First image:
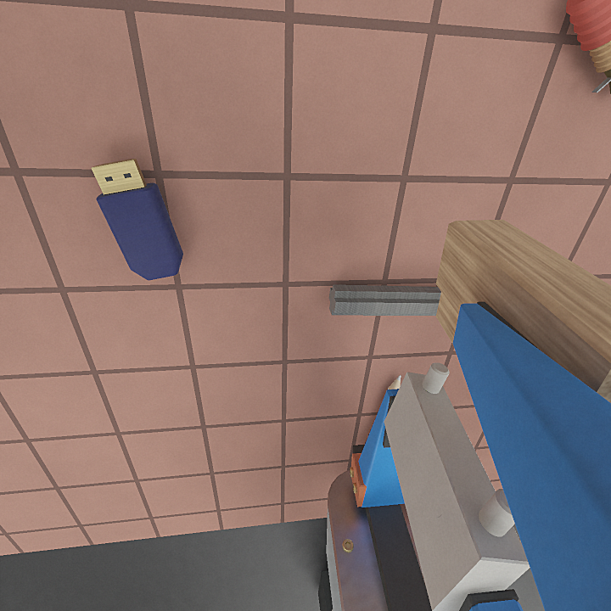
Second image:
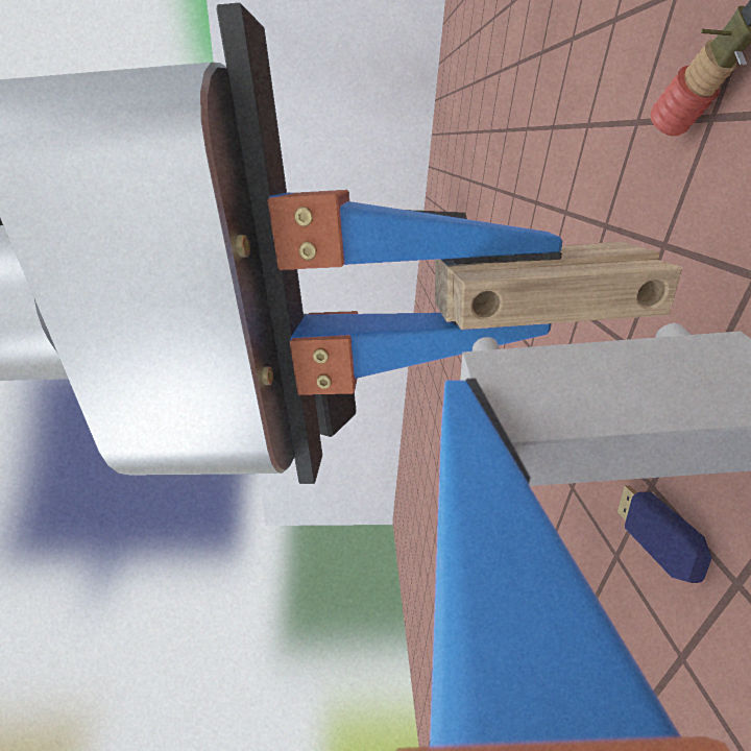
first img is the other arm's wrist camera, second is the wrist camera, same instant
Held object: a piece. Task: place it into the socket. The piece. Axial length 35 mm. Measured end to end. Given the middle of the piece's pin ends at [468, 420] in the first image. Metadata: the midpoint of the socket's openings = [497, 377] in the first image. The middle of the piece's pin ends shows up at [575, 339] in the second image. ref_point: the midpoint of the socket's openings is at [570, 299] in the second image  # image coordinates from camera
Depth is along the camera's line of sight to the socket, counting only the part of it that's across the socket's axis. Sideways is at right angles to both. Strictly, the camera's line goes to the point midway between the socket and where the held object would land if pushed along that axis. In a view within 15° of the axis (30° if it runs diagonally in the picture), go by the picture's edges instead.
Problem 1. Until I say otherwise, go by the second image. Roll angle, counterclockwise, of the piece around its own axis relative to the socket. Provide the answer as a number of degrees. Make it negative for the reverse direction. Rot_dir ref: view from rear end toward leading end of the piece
+1
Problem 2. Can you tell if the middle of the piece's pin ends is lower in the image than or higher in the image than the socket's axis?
lower
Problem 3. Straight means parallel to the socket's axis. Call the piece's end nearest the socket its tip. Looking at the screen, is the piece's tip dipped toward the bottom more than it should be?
No
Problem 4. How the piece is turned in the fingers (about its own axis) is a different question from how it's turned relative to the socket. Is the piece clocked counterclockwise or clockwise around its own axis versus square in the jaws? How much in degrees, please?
4 deg counterclockwise
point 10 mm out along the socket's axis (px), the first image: [486, 405]
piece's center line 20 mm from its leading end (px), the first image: [438, 467]
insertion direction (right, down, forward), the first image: [-0.02, -0.85, -0.53]
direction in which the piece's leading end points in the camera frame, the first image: [0.20, -0.85, -0.49]
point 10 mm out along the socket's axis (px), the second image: [590, 311]
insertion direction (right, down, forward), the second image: [-0.05, -0.44, 0.90]
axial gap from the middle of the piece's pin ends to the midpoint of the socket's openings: 12 mm
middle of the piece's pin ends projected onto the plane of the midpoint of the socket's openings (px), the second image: [553, 322]
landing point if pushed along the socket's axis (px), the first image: [480, 388]
